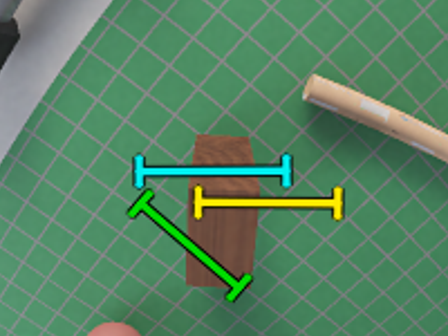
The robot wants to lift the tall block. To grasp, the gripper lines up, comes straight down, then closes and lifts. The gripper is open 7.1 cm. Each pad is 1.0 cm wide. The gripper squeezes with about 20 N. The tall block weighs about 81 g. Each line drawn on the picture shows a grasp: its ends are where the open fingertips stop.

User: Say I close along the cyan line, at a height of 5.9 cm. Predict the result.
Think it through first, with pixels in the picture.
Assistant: Open fingertips: [139, 171] and [286, 170]
Way in: clear.
The fingers overlap it by 3.0 cm from their tips.
Width at the pads: 3.1 cm
Once gripped, the pads press on it head-on.
Weight: about 81 g
Center of mass: [220, 202], 2.3 cm horizontally from the middle of where it's gripped
The pads can hold that.
Answer: It's held firmly, and lifts cleanly.
